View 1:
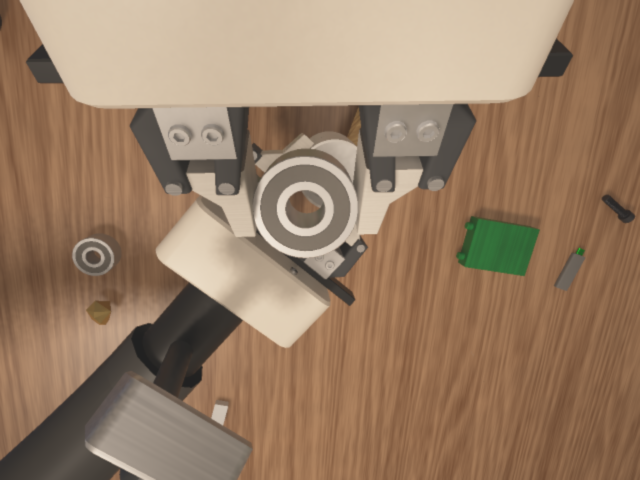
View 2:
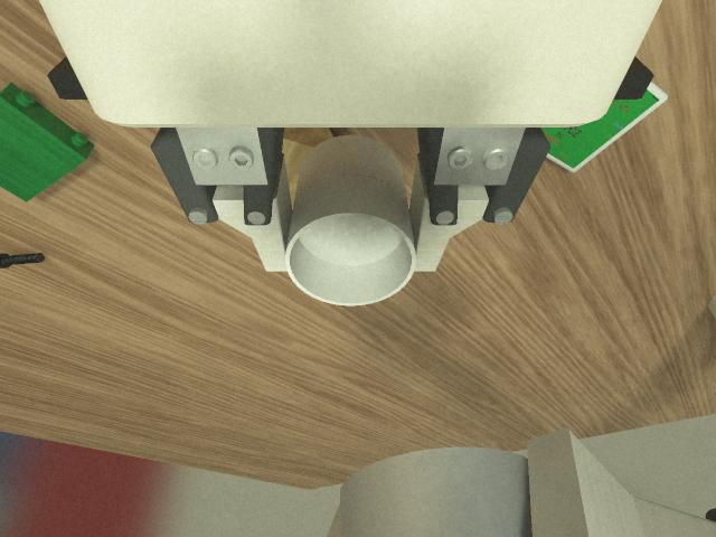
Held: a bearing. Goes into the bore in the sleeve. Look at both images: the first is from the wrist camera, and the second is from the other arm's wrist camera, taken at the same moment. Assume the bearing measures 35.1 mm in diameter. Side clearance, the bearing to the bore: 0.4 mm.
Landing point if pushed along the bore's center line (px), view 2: (406, 249)
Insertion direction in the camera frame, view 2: [0.00, -0.70, 0.71]
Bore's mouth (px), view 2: (350, 264)
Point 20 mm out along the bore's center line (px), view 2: (350, 318)
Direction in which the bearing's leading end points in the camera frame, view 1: [0.01, -0.35, 0.94]

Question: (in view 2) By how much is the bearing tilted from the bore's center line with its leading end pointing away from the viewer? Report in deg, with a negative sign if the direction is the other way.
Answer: 1

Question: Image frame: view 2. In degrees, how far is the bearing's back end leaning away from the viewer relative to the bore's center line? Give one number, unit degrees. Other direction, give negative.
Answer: -1
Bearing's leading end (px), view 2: (438, 489)

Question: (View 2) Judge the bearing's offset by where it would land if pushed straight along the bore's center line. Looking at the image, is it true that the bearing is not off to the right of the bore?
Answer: No
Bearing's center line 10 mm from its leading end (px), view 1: (305, 203)
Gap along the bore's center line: 62.6 mm
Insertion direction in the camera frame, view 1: [-0.04, -0.35, 0.93]
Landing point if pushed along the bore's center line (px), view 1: (304, 165)

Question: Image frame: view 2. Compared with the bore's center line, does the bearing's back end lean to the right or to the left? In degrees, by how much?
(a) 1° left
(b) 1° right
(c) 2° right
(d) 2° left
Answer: c
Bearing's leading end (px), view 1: (306, 196)

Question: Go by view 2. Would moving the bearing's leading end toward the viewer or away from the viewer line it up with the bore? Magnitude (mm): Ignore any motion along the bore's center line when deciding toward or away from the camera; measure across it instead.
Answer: 4.8 mm away

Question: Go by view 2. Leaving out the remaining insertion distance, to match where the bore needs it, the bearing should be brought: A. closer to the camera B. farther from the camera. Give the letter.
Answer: B
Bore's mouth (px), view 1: (334, 176)
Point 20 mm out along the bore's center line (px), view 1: (337, 184)

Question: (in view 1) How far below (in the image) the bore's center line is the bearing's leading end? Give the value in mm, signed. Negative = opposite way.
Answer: -5.9
